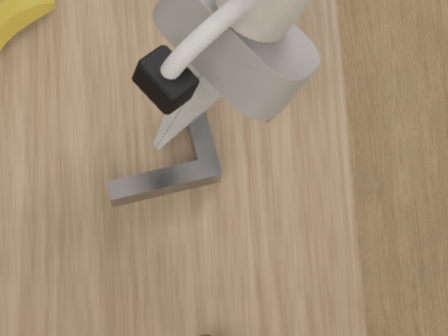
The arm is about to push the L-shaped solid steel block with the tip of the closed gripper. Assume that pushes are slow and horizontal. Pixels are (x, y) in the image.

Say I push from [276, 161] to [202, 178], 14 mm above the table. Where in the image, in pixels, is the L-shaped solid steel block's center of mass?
[177, 158]

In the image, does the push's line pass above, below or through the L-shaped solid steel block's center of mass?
Below it

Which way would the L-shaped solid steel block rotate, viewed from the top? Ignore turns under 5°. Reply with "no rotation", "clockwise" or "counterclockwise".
clockwise
